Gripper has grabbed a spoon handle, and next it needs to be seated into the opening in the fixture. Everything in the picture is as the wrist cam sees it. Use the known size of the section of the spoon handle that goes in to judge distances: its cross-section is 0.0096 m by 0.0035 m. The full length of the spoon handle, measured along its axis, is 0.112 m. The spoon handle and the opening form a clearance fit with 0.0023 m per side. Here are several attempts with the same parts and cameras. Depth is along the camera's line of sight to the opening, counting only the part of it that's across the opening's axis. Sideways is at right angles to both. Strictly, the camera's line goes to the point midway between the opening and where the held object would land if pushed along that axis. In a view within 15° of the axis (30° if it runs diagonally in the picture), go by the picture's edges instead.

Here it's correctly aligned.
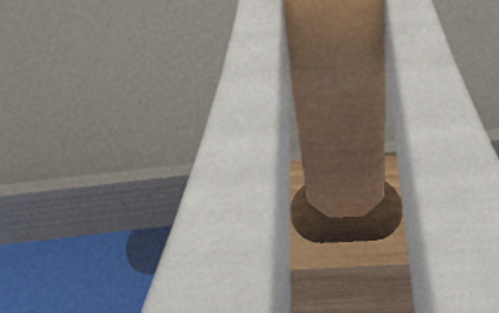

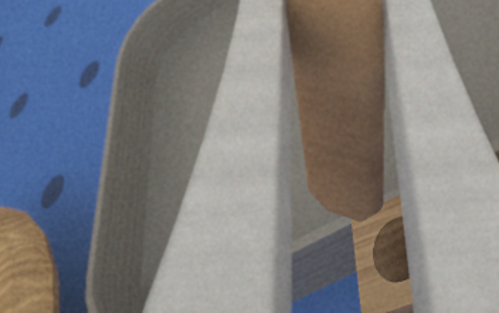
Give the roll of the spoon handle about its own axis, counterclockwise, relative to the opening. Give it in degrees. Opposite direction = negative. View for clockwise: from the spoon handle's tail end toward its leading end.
-24
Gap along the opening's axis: 13.1 mm

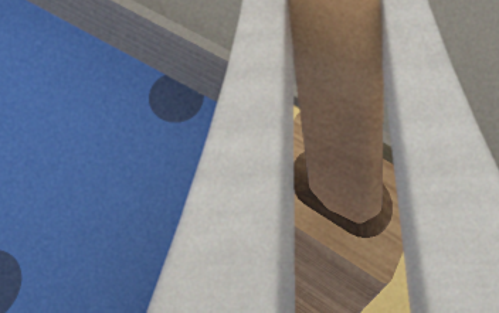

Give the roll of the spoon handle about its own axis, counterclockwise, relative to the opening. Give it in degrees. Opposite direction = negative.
0
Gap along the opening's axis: 0.9 mm

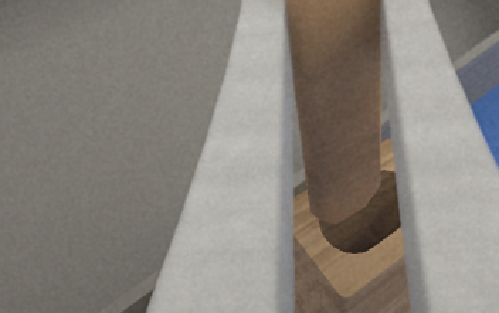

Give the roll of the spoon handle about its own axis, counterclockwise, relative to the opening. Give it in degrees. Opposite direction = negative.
-9
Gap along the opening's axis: 0.6 mm

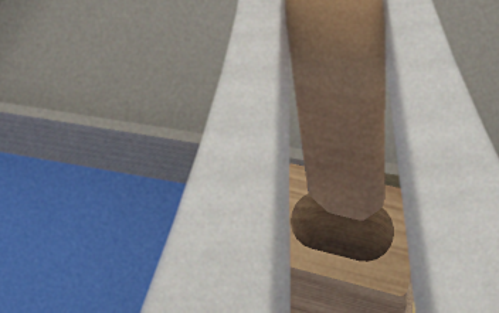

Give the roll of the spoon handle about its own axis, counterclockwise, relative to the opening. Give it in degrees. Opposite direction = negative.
0
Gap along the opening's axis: 8.5 mm

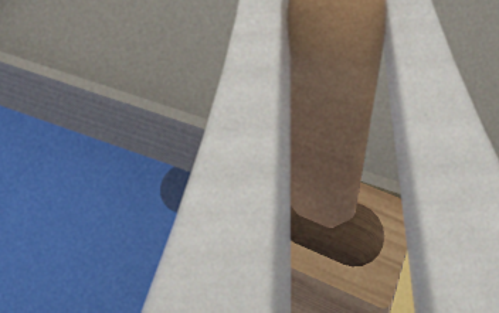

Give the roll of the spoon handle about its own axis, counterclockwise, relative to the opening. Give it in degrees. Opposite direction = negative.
0
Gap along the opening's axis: 3.5 mm

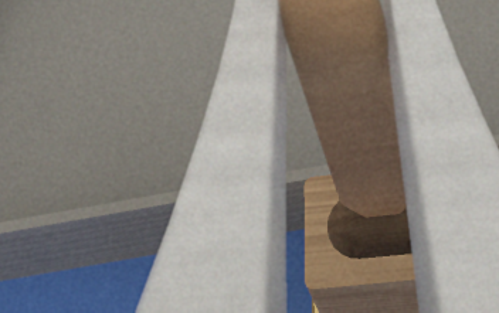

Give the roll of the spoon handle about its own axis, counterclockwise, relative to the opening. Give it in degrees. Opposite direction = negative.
0
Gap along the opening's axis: 0.2 mm

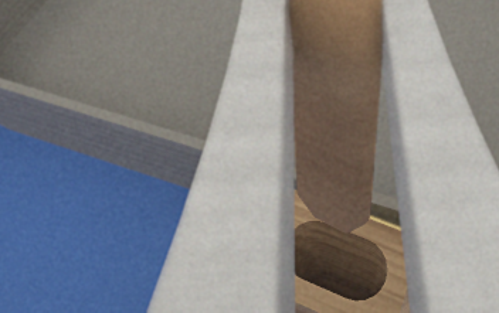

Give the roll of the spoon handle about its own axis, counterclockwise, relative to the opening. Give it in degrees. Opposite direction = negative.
-5
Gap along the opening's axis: 10.9 mm
